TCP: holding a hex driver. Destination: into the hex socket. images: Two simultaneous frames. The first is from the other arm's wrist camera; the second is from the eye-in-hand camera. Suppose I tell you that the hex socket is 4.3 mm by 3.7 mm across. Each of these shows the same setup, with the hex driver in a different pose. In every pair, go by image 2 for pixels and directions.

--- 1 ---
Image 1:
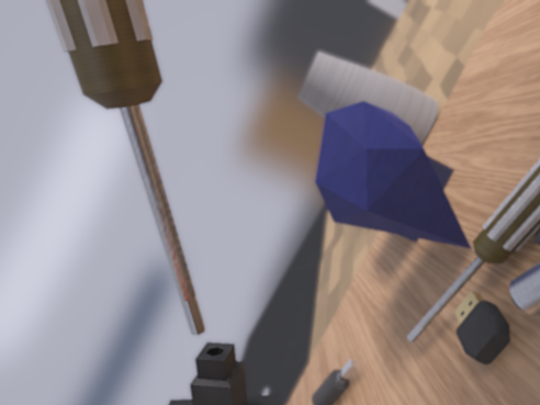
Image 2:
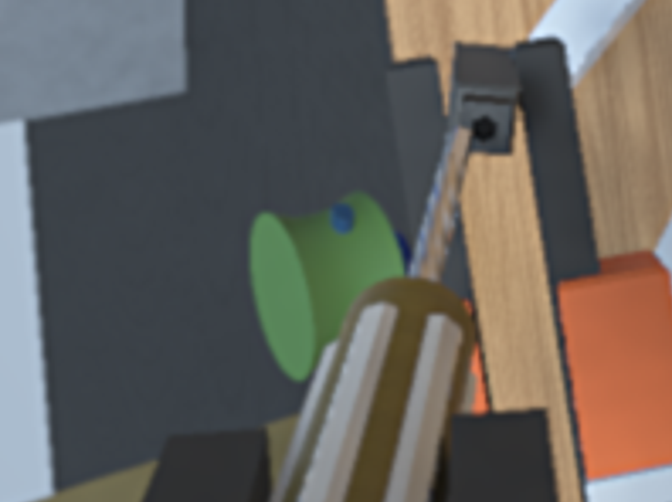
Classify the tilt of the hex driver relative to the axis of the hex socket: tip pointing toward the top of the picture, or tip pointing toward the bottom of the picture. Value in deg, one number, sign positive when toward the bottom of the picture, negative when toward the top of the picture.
-7
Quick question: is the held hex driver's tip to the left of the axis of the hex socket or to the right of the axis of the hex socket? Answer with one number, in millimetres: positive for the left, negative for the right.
4
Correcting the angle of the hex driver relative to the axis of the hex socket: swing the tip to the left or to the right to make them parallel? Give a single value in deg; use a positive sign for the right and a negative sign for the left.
-6
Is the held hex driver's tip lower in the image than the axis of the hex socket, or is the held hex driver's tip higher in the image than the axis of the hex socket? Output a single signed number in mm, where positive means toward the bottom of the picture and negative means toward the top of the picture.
0
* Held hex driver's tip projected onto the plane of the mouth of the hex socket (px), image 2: (460, 128)

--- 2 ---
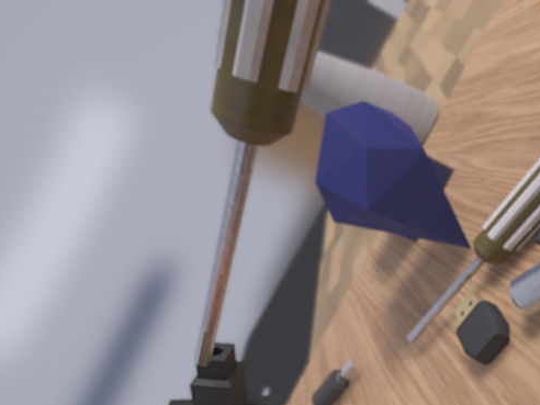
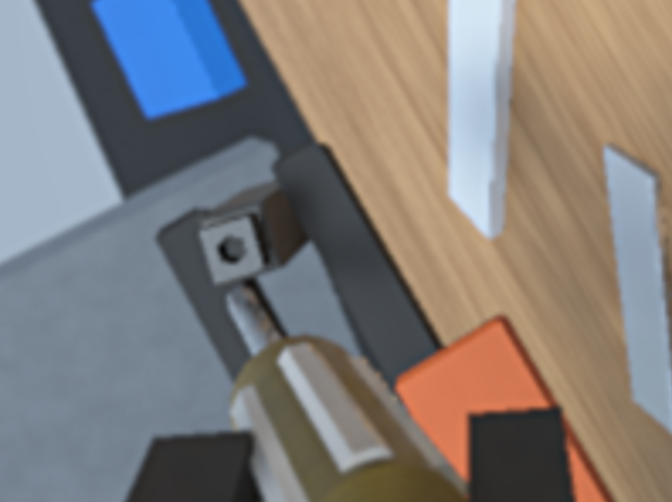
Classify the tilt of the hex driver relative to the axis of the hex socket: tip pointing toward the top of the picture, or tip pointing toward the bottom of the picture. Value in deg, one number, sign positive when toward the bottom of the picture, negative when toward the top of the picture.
0
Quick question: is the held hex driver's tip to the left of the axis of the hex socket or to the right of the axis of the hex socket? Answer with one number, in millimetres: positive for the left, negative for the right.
-2
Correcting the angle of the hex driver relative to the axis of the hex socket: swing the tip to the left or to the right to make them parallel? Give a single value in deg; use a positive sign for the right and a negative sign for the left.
19
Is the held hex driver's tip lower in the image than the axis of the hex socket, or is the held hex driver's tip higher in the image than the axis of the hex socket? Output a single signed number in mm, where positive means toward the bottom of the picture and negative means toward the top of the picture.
7
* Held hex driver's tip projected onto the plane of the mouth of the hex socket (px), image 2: (241, 296)

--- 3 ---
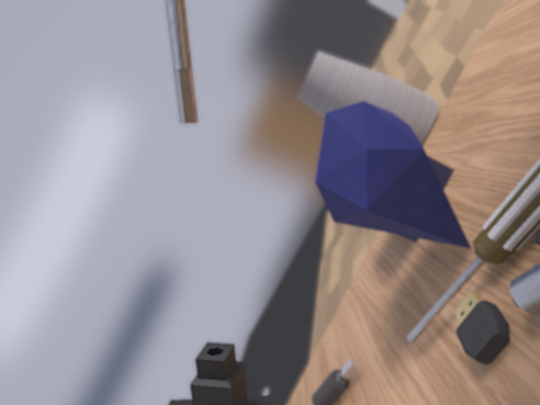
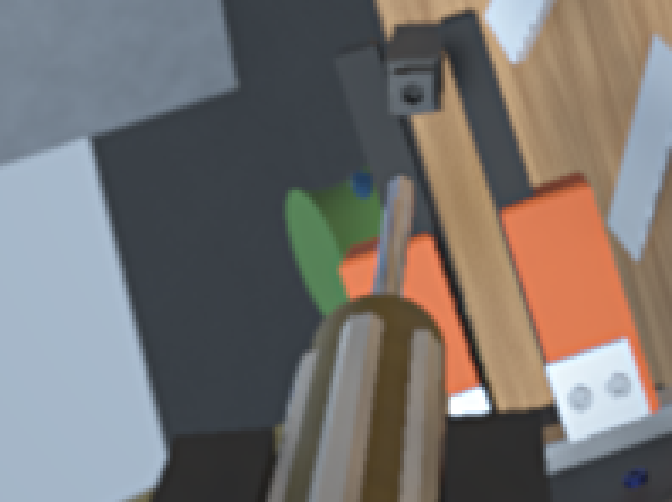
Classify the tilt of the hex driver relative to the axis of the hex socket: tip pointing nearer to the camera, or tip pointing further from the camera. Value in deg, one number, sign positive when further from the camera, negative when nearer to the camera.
0
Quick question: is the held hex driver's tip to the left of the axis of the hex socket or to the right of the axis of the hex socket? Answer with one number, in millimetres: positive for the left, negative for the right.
0
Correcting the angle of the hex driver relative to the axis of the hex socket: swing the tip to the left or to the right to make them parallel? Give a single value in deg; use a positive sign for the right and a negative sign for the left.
0
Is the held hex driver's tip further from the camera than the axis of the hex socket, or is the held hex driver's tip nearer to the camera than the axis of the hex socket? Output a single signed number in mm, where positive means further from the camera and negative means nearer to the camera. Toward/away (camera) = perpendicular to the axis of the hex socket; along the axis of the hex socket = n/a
0
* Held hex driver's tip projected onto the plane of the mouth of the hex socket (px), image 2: (413, 94)

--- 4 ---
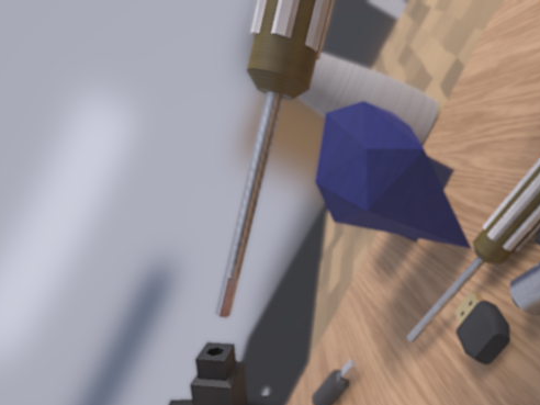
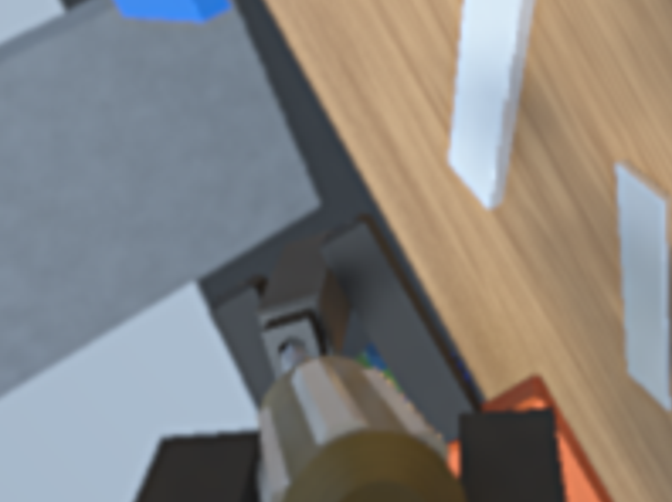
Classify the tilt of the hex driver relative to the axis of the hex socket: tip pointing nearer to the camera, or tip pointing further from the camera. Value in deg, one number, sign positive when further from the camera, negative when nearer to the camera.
18
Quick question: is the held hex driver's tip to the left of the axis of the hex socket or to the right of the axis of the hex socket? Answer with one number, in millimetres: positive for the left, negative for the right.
0
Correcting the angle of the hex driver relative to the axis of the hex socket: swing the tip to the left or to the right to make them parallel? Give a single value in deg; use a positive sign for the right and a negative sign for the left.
6
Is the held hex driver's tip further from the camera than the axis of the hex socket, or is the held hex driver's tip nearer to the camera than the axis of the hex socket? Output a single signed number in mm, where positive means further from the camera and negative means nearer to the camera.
-3
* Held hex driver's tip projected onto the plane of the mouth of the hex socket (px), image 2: (301, 333)

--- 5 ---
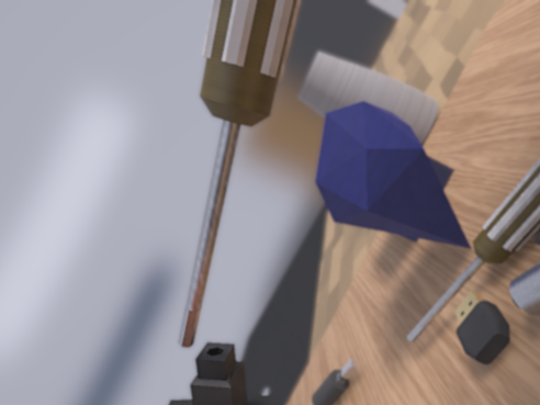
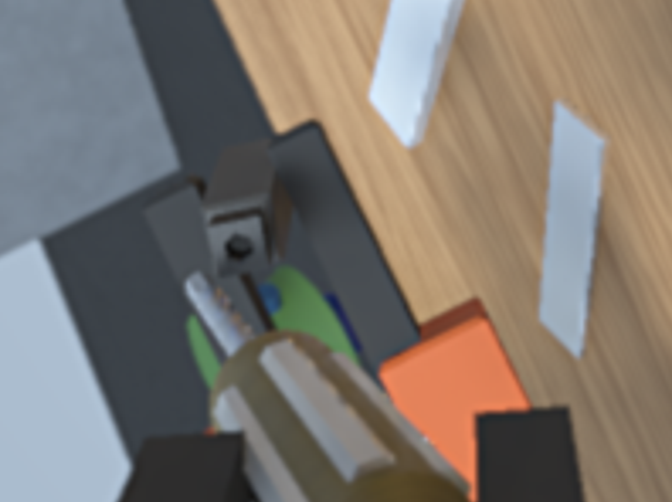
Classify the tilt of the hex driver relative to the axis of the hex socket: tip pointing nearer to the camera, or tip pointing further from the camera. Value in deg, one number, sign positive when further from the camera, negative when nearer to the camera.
12
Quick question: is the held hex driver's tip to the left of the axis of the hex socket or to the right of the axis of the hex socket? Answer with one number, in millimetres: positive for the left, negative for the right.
4
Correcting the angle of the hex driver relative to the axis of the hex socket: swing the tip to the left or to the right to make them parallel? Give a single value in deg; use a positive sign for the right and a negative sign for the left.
12
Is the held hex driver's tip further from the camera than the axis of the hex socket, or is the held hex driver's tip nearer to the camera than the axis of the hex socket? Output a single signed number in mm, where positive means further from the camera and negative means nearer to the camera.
5
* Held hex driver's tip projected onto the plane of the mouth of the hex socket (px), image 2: (201, 275)

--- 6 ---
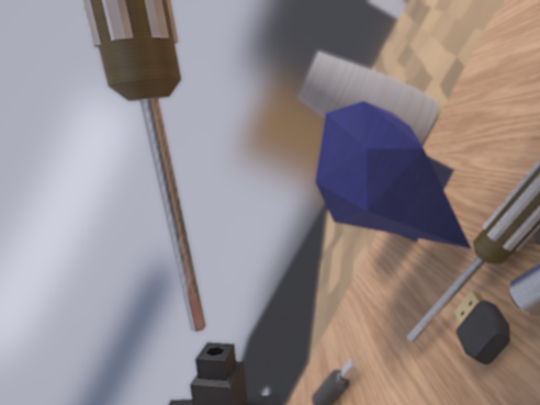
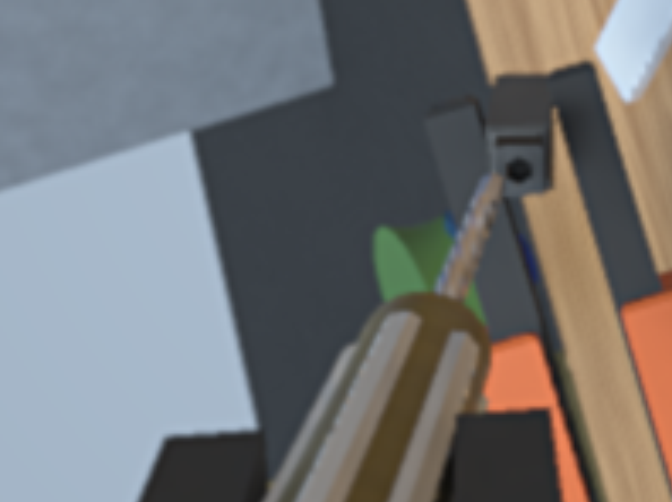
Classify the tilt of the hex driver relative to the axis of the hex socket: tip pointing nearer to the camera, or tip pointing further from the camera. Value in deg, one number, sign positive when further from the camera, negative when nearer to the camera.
-1
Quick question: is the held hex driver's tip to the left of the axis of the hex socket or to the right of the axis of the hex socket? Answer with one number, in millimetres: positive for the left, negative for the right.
4
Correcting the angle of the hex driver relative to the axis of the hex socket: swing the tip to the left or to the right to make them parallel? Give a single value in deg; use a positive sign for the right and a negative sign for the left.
-5
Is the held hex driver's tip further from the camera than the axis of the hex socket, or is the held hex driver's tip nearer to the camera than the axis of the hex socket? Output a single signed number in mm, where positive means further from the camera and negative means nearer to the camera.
0
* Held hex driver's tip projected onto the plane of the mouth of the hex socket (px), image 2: (495, 171)
